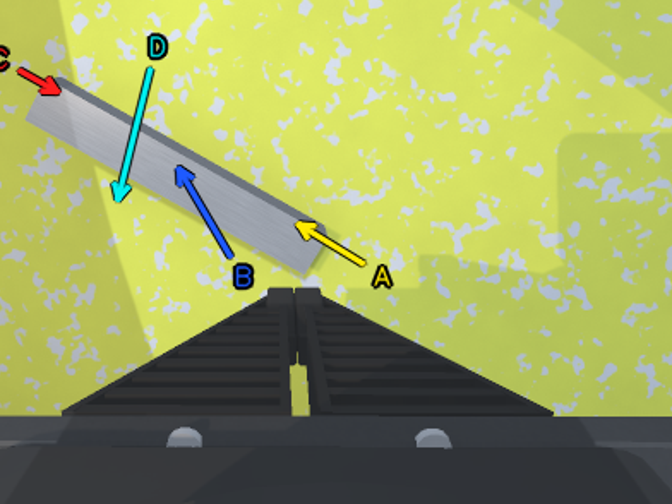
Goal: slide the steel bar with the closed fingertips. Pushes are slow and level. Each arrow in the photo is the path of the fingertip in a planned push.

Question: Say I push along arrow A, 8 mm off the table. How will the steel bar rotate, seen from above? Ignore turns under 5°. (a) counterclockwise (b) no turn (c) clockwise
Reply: b
